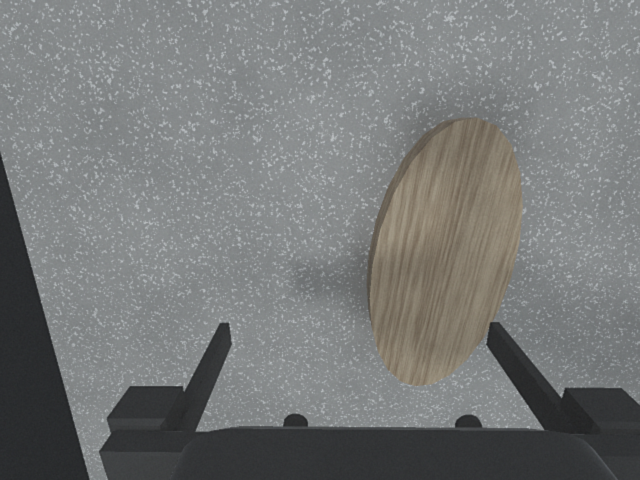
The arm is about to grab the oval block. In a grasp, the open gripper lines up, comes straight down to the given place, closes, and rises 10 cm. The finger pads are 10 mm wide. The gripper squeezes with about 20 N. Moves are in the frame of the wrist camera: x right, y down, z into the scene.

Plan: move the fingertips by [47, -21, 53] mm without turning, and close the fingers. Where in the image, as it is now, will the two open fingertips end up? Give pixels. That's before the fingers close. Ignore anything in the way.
[347, 264] and [527, 263]

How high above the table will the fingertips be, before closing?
8 mm

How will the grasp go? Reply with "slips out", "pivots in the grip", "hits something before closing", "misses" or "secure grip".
secure grip
